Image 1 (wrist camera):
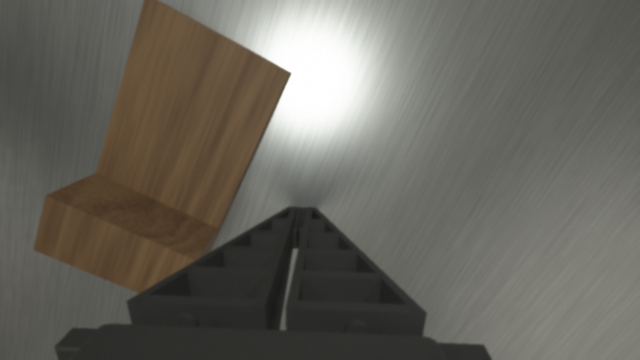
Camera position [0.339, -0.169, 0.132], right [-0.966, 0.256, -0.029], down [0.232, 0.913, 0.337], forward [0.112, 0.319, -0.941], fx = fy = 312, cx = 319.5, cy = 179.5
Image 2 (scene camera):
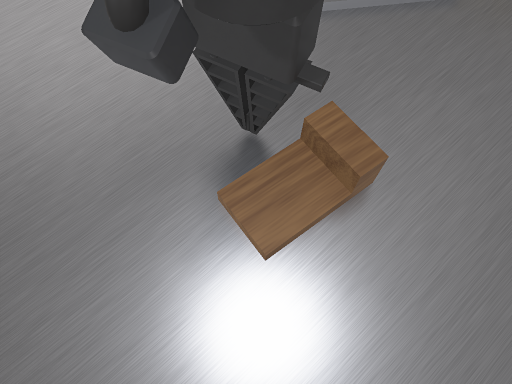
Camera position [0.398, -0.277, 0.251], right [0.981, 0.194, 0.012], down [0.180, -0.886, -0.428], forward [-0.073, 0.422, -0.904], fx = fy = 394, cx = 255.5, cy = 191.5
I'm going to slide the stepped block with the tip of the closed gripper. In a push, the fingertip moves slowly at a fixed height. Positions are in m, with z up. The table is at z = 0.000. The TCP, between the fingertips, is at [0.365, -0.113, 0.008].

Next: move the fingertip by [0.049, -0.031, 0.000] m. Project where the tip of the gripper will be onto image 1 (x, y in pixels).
[170, 177]

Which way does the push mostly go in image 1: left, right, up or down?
left

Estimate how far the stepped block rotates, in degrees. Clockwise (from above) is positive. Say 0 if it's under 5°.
0
